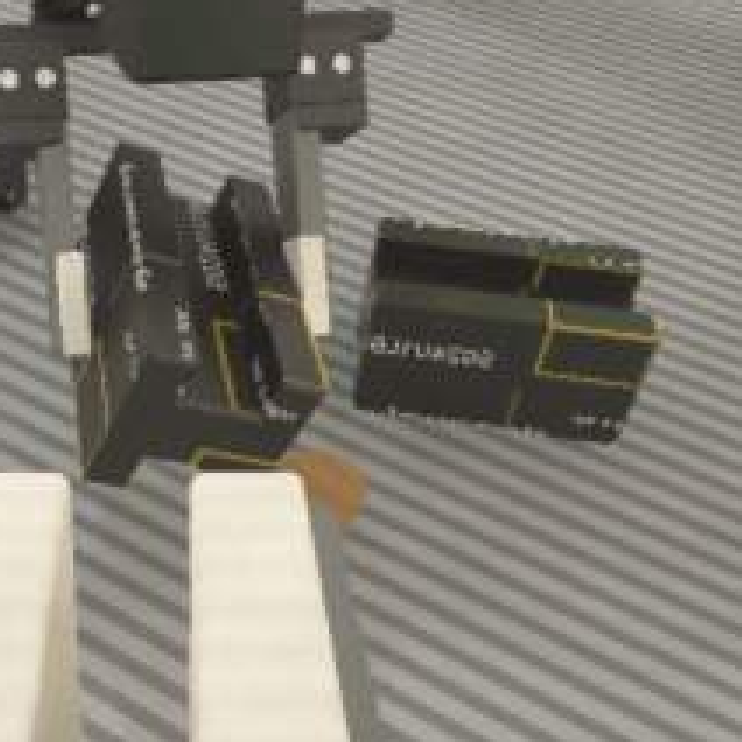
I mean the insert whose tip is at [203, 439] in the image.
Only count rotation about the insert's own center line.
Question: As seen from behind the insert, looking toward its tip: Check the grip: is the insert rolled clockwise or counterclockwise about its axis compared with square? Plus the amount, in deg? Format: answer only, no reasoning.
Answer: 20.4° counterclockwise
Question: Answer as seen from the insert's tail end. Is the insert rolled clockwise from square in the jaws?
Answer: No
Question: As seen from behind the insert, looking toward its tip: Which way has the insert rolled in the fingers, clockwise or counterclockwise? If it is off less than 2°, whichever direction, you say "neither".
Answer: Counterclockwise
